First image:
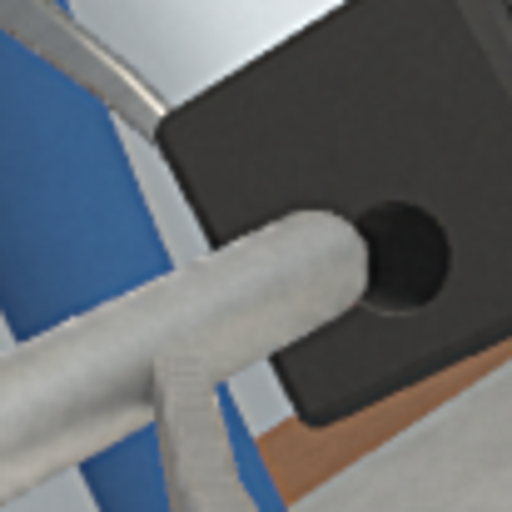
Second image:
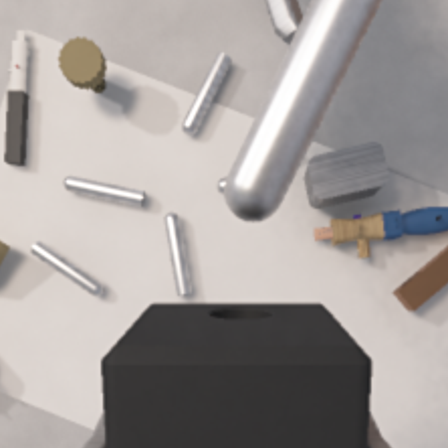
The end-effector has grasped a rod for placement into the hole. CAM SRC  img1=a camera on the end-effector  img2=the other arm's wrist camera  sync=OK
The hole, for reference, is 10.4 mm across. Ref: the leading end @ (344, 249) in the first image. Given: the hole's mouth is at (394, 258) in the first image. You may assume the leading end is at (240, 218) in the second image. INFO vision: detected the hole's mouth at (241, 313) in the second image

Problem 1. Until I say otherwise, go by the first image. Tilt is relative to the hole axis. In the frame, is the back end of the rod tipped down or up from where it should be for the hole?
down

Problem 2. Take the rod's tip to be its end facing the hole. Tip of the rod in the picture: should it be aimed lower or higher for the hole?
lower

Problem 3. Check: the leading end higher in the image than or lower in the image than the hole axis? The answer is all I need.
higher

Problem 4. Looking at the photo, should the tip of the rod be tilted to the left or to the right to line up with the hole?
To the left.

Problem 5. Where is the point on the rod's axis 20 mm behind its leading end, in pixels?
(191, 329)

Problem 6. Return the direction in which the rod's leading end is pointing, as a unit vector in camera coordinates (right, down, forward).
[0.72, -0.33, 0.61]

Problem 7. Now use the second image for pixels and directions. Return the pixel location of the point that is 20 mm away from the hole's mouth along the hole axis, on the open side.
(241, 187)

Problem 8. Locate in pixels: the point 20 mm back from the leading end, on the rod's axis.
(300, 96)

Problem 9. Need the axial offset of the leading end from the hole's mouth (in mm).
15.3

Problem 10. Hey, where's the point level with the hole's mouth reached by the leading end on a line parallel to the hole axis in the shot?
(240, 315)

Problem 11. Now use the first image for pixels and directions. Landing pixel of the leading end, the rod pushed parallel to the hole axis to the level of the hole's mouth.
(386, 239)

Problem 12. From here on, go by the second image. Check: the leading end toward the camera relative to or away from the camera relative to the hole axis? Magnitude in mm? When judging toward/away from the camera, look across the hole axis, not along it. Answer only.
2.0 mm toward

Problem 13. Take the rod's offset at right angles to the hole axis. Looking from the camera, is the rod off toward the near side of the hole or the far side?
Near side
